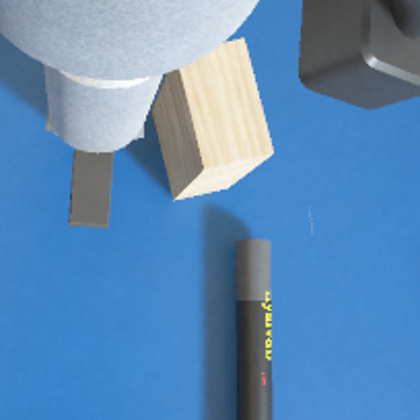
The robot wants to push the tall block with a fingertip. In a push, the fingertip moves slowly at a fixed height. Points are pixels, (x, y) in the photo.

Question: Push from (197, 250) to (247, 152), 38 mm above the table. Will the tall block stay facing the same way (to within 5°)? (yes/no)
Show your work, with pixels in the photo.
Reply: In the photo, it goes mostly up.
The center of mass is at (204, 129). Projected to the push's height, it's at (207, 124).
The push's line passes right of the center of mass.
Pushing up, right of the center of mass, turns it counterclockwise.
Answer: no
